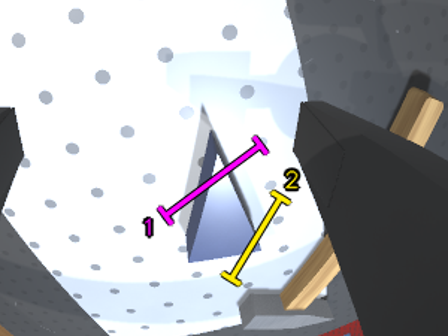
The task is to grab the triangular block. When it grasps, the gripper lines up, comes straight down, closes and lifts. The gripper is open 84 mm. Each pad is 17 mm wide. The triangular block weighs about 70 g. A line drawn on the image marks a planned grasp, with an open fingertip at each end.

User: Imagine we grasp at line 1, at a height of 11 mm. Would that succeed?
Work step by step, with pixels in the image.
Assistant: Open fingertips: (165, 215) and (260, 145)
Way in: clear.
The fingers overlap it by 19 mm from their tips.
Width at the pads: 38 mm
Once gripped, the pads press on it about 15° from head-on.
Weight: about 70 g
Center of mass: (220, 214), 27 mm horizontally from the middle of where it's gripped
The pads can hold that.
Answer: Yes.
